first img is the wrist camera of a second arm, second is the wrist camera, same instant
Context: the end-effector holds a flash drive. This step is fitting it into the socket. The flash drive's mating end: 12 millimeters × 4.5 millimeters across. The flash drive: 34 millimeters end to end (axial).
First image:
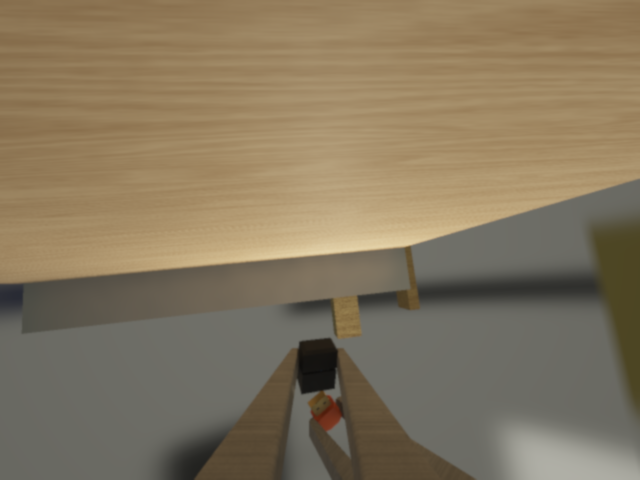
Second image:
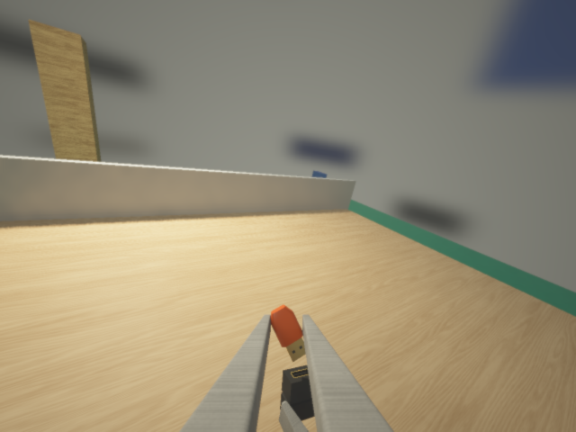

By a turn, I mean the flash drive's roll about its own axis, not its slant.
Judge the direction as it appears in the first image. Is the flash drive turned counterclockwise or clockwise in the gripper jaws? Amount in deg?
Clockwise, 12°
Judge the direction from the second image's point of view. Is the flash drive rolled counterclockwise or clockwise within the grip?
Counterclockwise
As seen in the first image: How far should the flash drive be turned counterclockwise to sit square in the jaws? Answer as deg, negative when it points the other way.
12
